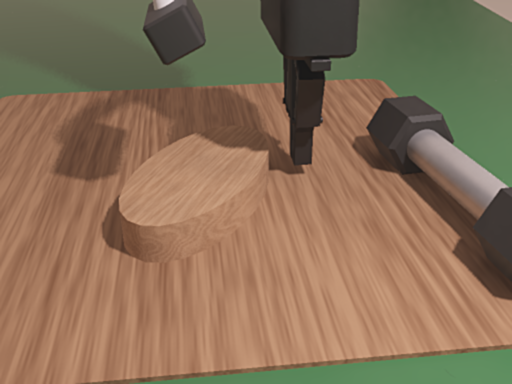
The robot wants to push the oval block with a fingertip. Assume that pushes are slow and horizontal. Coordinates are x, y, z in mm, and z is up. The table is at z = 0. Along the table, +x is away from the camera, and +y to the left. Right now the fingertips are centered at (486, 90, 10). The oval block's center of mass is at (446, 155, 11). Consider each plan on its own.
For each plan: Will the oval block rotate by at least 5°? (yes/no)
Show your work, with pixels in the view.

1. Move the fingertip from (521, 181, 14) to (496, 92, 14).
Center of mass: (201, 183)
Path: (173, 135) to (296, 147)
Looking along the push, its line passes 65 mm left of the center of mass.
Pushing on the left turns it clockwise.
Answer: yes

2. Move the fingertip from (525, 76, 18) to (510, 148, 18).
Center of mass: (201, 183)
Path: (316, 126) to (217, 135)
Looking along the push, its line passes 61 mm right of the center of mass.
Pushing on the right turns it counterclockwise.
Answer: yes

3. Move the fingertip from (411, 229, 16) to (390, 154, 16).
Center of mass: (201, 183)
Path: (65, 204) to (194, 221)
Looking along the push, its line passes 54 mm right of the center of mass.
Pushing on the right turns it counterclockwise.
Answer: yes

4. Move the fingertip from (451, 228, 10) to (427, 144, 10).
Center of mass: (201, 183)
Path: (86, 183) to (217, 199)
Looking along the push, its line passes 15 mm right of the center of mass.
Pushing on the right turns it counterclockwise.
Answer: yes

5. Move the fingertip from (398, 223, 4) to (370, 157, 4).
Center of mass: (201, 183)
Path: (73, 234) to (186, 260)
Looking along the push, its line passes 71 mm right of the center of mass.
Pushing on the right turns it counterclockwise.
Answer: yes

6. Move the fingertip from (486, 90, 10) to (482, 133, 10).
Center of mass: (201, 183)
Path: (300, 158) to (237, 162)
Looking along the push, its line passes 33 mm right of the center of mass.
Pushing on the right turns it counterclockwise.
Answer: yes
